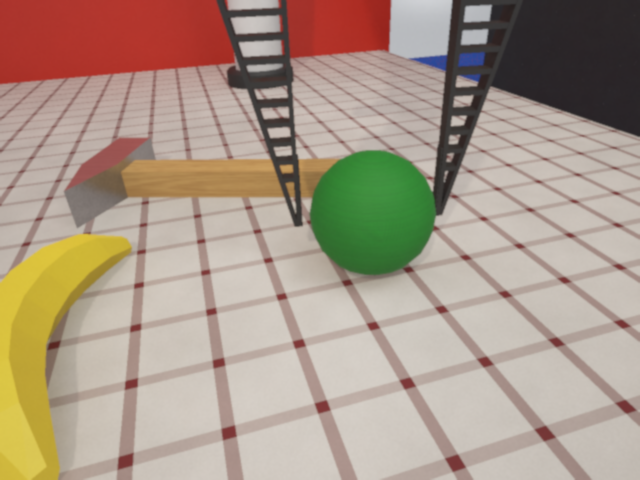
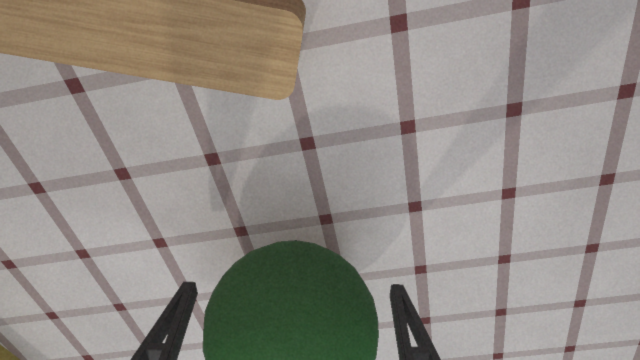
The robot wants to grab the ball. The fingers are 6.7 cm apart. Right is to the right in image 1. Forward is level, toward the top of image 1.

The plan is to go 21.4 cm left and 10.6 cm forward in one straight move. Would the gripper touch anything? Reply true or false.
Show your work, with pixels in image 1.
Path of the gripper's tip: (368, 218) to (57, 158)
Height above the table: 2.1 cm to 2.1 cm
After 0.9 cm, a finger hits the ball at (418, 195).
Answer: true
